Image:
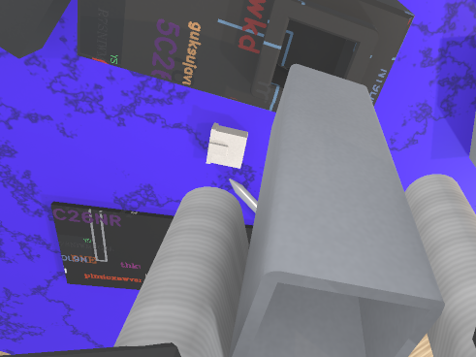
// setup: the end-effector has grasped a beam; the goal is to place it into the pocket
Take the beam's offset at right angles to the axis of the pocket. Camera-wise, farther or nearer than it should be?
Farther
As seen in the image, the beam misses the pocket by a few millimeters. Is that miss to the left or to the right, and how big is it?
To the right, 1.2 mm
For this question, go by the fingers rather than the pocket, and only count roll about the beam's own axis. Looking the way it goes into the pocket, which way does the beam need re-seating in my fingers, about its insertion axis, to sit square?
Counterclockwise
